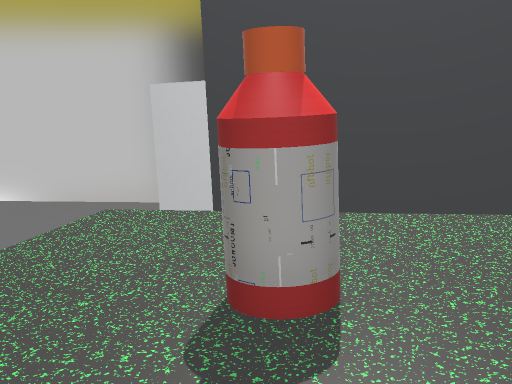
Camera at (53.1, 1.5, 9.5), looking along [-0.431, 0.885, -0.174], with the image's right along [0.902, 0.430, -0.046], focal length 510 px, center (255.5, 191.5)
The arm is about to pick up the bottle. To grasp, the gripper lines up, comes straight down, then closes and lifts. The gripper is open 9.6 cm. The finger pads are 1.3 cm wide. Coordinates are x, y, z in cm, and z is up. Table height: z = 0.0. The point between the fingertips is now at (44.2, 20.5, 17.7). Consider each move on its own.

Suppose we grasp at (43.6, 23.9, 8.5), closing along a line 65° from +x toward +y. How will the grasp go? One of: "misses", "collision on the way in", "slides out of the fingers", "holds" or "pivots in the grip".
holds

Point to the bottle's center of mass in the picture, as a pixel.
(279, 190)

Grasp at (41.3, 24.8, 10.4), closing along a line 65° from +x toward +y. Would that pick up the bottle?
No.

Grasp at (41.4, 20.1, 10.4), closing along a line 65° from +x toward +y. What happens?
A finger hits the bottle on the way in.

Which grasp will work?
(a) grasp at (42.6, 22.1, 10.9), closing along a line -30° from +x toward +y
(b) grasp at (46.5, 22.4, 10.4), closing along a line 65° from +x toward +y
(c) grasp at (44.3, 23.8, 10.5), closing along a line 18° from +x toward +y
(c)

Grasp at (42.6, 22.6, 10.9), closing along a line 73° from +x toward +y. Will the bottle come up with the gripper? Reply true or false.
true

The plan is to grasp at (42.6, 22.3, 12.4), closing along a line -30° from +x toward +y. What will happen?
It slips out as the fingers close.

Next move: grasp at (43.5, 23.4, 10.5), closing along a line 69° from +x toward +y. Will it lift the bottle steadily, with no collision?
Yes

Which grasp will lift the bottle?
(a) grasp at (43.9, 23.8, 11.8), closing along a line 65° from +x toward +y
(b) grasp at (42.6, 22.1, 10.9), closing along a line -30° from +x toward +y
(a)
